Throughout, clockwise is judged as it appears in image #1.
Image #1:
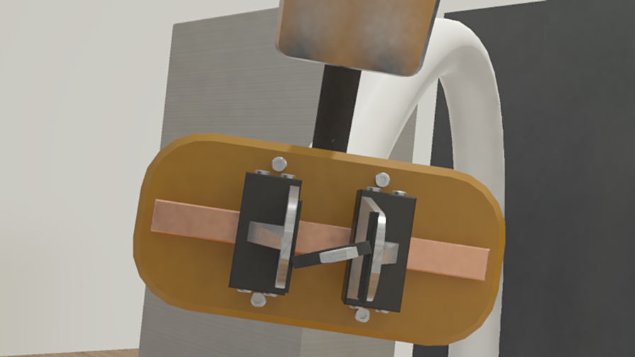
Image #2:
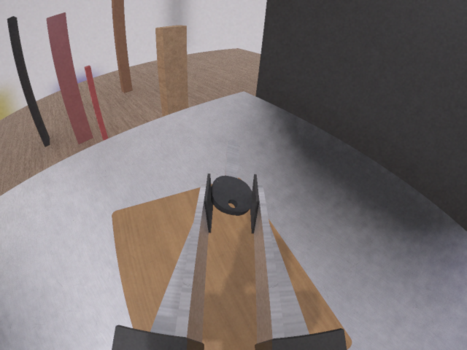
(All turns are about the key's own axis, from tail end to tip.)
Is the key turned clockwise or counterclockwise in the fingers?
Counterclockwise
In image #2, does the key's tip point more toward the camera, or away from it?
Away
